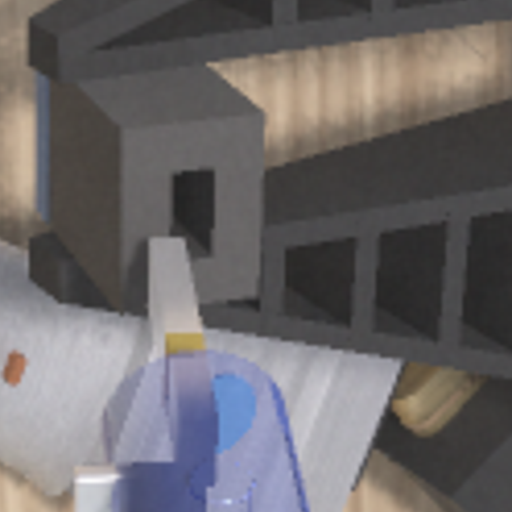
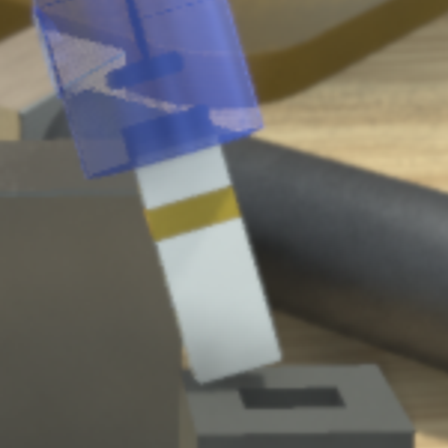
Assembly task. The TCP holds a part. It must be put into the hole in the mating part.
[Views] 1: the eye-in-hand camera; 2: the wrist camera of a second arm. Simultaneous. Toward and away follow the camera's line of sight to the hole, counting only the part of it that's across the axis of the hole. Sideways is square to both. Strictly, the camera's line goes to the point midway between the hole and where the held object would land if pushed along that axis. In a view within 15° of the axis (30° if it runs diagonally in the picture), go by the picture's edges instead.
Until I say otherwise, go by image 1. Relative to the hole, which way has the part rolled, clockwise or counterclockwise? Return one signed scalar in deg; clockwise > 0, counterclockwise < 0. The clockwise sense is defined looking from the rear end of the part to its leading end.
-3

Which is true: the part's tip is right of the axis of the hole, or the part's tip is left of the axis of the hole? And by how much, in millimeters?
4.5 mm left

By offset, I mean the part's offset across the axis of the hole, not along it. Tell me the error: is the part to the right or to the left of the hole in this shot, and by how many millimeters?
To the left, 4.5 millimeters

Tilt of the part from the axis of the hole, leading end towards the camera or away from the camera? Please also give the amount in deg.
3 degrees towards

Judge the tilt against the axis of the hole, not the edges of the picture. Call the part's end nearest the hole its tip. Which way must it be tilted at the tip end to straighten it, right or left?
left

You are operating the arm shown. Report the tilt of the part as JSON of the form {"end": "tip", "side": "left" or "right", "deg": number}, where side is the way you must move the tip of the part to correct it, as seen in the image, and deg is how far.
{"end": "tip", "side": "left", "deg": 20}
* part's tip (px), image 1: [165, 269]
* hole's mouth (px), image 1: [192, 215]
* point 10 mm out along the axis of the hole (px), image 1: [240, 264]
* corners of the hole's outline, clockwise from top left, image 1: [171, 172], [215, 167], [212, 257], [169, 262]
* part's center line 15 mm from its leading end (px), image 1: [188, 398]
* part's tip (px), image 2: [237, 369]
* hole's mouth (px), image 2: [291, 397]
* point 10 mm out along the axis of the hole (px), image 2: [294, 275]
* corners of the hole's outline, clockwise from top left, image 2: [237, 388], [336, 386], [347, 407], [244, 409]
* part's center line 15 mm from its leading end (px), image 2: [183, 186]
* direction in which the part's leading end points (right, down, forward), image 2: [0.28, 0.96, 0.00]
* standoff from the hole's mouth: 1.3 mm
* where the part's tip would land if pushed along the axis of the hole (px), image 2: [237, 384]
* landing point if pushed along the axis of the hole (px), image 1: [159, 263]

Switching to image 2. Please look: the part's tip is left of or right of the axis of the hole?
left
